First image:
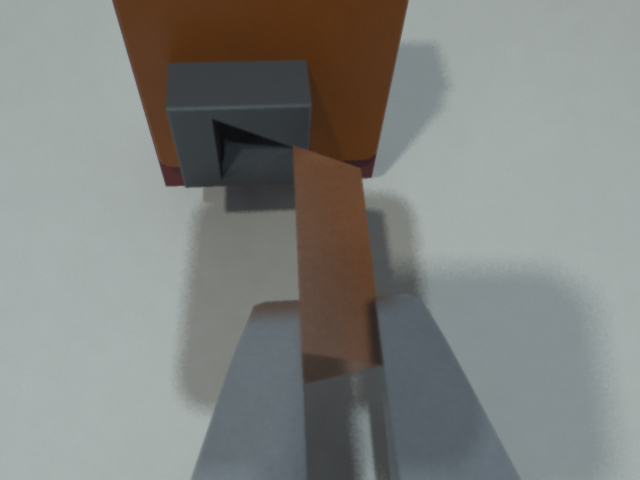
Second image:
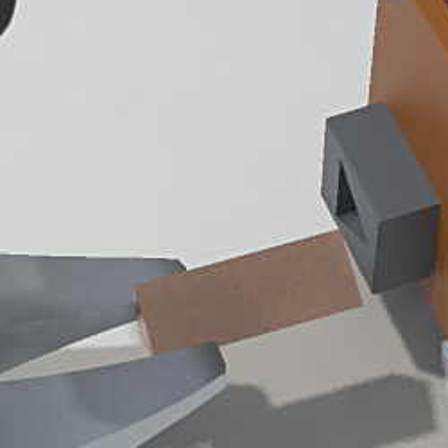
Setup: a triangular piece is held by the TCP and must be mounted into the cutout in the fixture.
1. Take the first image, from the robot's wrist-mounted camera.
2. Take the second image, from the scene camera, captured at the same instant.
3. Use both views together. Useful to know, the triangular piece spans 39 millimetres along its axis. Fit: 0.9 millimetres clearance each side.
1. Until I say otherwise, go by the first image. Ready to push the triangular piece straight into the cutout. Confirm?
Not yet. Tilt the triangular piece's rear end 2 degrees to the right, pivoting on its tip. Roll it 3 degrees clockwise, as seen from its rear end. Move the triangular piece 1.39 cm to the left. Then push it straight in.

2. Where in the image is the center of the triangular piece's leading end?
(316, 170)

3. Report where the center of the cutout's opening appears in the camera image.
(243, 150)

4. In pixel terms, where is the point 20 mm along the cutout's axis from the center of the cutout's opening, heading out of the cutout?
(246, 235)

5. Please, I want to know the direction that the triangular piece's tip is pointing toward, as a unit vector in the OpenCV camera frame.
[-0.06, -0.85, 0.52]

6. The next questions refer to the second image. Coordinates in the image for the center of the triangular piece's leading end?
(347, 270)

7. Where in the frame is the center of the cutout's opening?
(348, 207)

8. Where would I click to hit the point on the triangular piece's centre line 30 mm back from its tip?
(192, 314)

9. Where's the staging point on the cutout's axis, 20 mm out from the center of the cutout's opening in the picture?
(250, 237)

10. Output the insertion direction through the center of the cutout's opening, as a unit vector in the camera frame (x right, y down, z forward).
[0.94, -0.29, 0.20]

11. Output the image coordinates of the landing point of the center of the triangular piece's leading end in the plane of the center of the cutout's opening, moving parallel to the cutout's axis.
(377, 261)

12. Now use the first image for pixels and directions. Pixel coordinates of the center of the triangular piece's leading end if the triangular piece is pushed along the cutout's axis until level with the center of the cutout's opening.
(313, 145)
